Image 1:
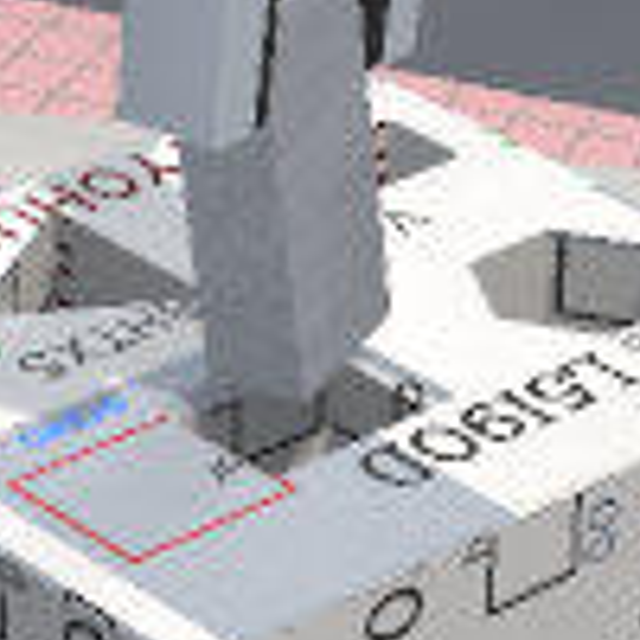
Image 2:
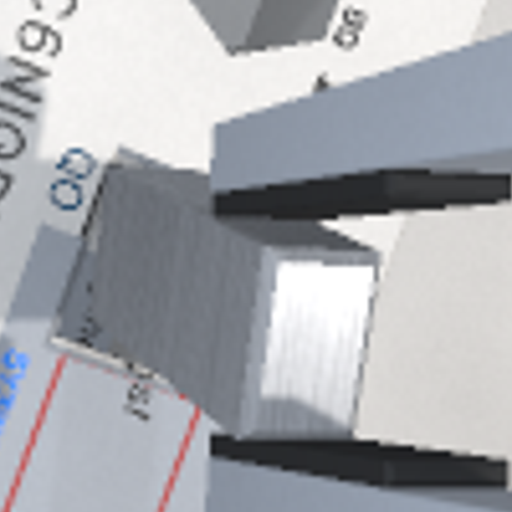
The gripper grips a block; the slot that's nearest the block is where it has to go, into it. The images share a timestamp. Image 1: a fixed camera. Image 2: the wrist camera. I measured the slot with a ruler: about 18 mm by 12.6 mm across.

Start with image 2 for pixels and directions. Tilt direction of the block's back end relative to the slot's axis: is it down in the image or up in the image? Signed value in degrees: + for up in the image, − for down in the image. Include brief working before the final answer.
Tip at [141, 241]
30 mm back along its center line: [272, 323]
If it were straight, that would be at [298, 274]
The difference has a component of 53.7 px down in the image
At about 12.87 px/mm, that's 53.7 / 12.87 = 4.2 mm
Its back end leans asin(4.2 / 30) = 8° that way, so its tip points up in the image
Final answer: -8
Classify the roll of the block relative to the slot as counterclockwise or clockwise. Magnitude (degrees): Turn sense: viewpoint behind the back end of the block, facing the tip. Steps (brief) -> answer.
Across its tip, its midline runs from [133, 306] to [149, 176]
Matched to the slot, that would run from [114, 302] to [168, 180]
So it's rolled about 18° counterclockwise
Final answer: counterclockwise, 18°
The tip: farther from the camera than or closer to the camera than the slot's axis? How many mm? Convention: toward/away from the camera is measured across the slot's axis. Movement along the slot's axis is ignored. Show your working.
Image 2: tip at [141, 241], slot at [149, 272]
Image 1: tip at [301, 355], slot at [304, 401]
Let g be the gap along the axis, d the offset away from image 2's camera, and s the offset downward in image 2
s ≈ -2.7 mm
In image 2 it looks -1.5 mm out along the axis: 0.42 g + 0.91 d + 0.02 s = -1.5
In image 1 it looks 3.9 mm out along the axis: 0.87 g - 0.32 d - 0.38 s = 3.9
Solving: g = 2.3 mm, d = -2.7 mm
Final answer: closer, 2.7 mm
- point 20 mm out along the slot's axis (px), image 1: [308, 187]
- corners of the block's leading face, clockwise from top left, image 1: [301, 306], [377, 325], [302, 405], [225, 386]
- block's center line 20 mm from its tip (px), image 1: [277, 152]
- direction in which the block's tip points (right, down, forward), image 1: [0.08, 0.77, 0.64]
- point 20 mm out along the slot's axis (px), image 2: [245, 296]
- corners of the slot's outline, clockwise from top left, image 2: [125, 163], [236, 208], [173, 379], [60, 338]
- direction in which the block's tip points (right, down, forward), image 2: [-0.17, -0.23, 0.96]
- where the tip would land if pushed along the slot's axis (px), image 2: [131, 240]
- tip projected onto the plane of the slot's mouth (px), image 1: [301, 379]
